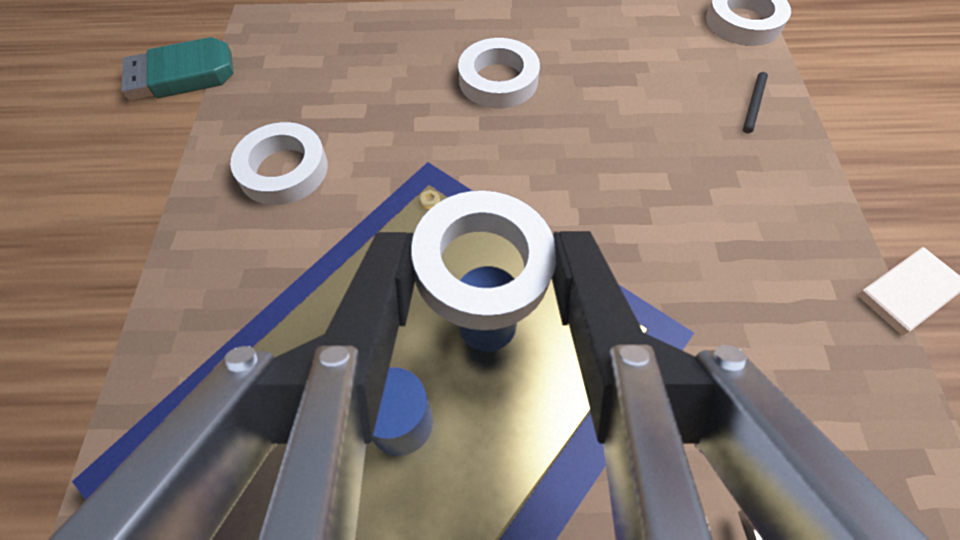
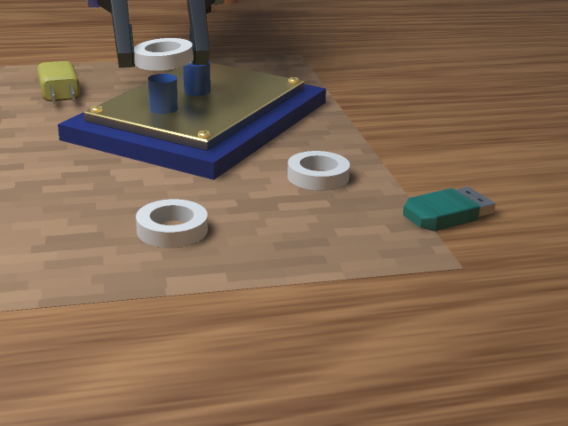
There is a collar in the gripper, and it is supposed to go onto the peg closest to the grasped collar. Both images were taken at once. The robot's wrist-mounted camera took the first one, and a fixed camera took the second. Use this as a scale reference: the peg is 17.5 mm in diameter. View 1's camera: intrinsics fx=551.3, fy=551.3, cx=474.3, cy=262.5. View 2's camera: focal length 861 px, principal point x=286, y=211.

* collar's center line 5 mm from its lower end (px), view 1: x=483, y=257
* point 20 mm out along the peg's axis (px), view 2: x=161, y=45

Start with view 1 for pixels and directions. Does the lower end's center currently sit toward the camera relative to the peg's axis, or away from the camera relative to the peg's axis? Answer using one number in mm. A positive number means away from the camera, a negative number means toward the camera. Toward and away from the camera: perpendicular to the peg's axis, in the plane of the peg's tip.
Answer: 1.9

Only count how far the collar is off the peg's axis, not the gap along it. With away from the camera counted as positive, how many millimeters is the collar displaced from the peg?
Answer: 1.9 mm

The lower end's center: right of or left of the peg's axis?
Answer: left

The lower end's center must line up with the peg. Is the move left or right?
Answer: right
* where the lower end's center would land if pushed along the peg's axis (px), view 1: x=482, y=287
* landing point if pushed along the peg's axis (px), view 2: x=165, y=79
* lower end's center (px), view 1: x=481, y=267
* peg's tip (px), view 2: x=162, y=78
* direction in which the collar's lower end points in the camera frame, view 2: [0.05, 0.88, 0.47]
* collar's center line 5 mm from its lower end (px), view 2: x=163, y=53
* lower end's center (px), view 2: x=164, y=61
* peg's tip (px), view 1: x=487, y=293
